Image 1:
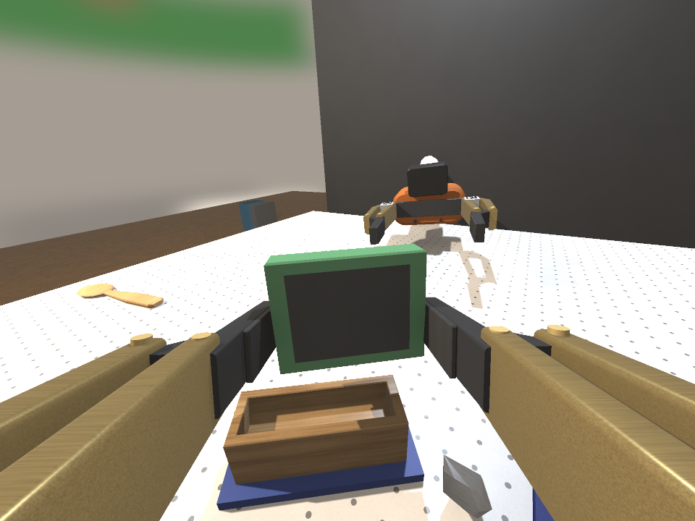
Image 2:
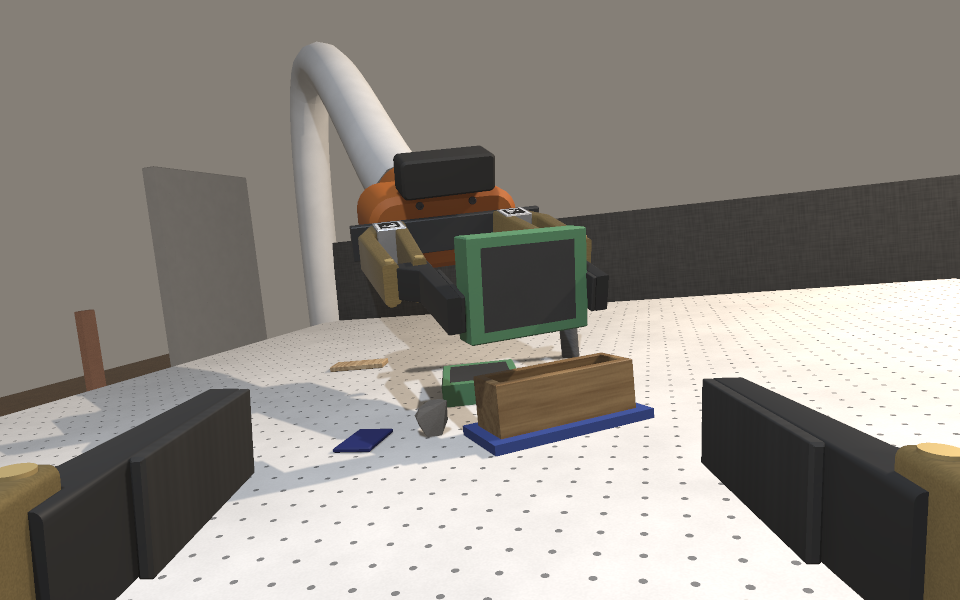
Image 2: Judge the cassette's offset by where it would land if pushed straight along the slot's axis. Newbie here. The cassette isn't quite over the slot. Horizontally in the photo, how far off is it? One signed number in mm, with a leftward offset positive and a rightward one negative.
+12 mm

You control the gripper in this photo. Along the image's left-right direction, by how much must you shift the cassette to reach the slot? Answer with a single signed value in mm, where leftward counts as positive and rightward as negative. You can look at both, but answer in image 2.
-12 mm

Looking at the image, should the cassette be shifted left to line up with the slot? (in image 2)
No

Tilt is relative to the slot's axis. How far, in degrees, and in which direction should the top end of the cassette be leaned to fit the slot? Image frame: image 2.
3° to the left

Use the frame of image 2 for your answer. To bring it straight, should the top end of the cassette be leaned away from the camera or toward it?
Lean it 6 degrees away from the camera.

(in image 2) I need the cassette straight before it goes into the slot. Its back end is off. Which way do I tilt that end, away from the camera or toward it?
Away from the camera.

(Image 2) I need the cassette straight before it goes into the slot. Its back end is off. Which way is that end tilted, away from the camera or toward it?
Toward the camera.

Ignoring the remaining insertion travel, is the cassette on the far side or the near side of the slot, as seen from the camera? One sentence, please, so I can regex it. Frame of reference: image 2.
It is on the near side.

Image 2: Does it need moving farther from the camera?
Yes.

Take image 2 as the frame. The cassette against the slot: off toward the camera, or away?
toward the camera
